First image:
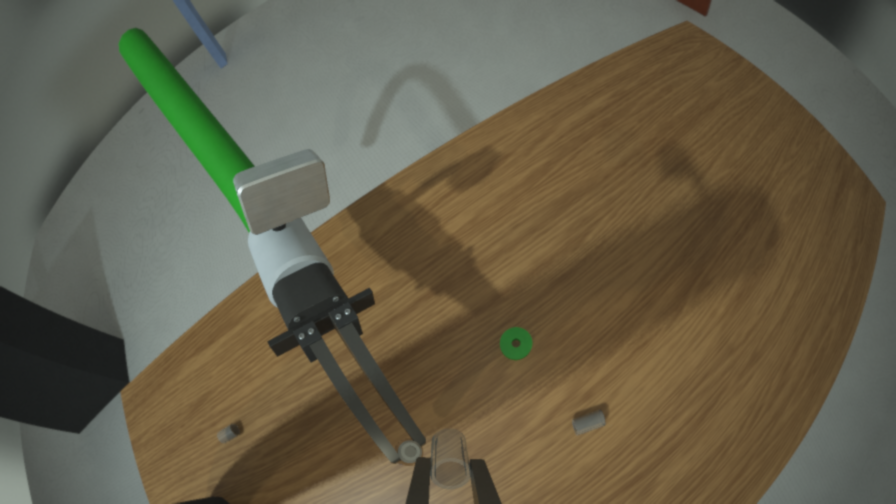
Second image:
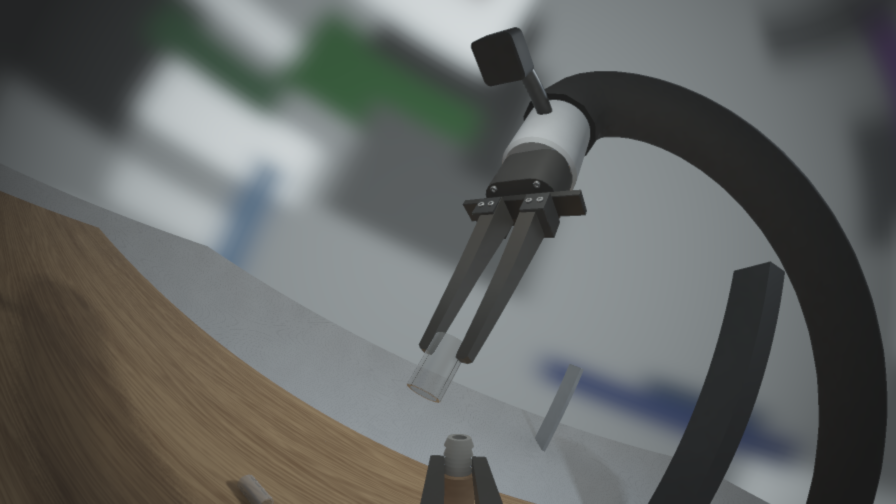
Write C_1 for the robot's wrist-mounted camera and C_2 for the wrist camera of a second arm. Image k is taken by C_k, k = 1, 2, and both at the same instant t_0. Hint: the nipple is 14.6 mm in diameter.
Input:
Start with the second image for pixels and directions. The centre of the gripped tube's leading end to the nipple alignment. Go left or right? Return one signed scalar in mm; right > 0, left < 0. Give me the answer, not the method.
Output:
19
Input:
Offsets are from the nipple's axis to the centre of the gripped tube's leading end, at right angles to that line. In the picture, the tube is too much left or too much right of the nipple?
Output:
Too much left
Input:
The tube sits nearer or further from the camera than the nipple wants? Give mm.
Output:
Further, 8 mm.
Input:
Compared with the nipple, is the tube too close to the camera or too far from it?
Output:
Too far
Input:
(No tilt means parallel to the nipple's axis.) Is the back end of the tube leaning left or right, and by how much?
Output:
Right, 24°
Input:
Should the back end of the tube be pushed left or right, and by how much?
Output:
Left, 24°
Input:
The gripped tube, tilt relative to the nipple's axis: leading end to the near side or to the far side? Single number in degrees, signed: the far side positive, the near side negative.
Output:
-24
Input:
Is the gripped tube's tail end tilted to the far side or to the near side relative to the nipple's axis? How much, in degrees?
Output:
Far side, 24°
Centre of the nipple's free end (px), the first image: (410, 451)
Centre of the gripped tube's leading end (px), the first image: (448, 442)
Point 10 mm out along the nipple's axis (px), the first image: (411, 451)
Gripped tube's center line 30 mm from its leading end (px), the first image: (450, 472)
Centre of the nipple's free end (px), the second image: (459, 437)
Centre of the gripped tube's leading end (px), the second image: (423, 393)
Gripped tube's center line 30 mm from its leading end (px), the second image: (450, 345)
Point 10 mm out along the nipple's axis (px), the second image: (460, 418)
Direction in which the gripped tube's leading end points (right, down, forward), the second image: [-0.45, 0.70, -0.55]
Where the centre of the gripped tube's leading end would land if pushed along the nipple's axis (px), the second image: (421, 430)
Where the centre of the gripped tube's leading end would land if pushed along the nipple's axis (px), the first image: (443, 444)
